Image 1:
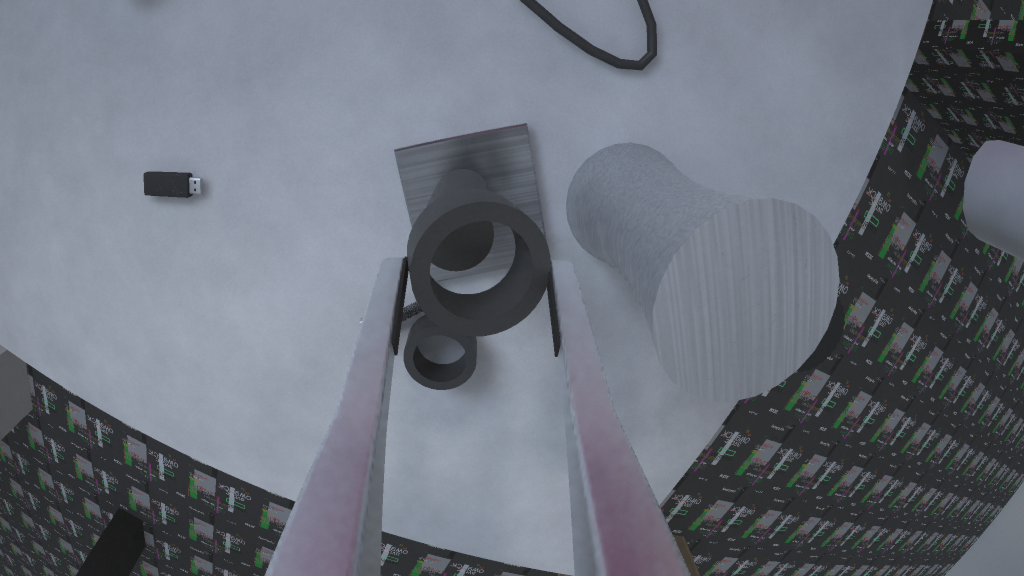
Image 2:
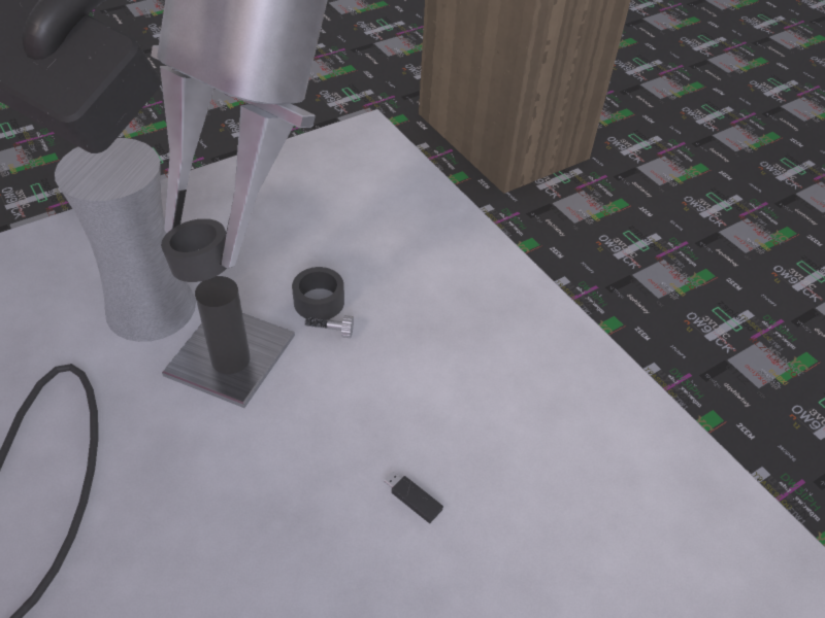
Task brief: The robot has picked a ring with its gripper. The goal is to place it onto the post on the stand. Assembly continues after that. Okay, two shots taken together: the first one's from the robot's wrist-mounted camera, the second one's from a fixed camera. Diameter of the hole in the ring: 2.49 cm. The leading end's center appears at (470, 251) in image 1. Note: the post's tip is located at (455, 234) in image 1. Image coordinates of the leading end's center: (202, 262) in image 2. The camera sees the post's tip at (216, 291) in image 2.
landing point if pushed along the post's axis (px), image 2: (208, 288)
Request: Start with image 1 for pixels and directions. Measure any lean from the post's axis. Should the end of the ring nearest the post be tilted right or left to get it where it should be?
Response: right
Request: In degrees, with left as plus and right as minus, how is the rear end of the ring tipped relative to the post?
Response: -11°
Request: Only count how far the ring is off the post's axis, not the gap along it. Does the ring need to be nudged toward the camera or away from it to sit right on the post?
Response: Away from it
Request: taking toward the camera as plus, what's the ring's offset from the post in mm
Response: +2 mm
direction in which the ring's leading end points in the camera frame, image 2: [0.11, 0.74, 0.67]
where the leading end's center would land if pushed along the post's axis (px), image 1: (471, 230)
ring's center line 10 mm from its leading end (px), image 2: (196, 247)
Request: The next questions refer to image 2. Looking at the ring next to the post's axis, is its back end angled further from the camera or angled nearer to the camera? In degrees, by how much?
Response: 9° further
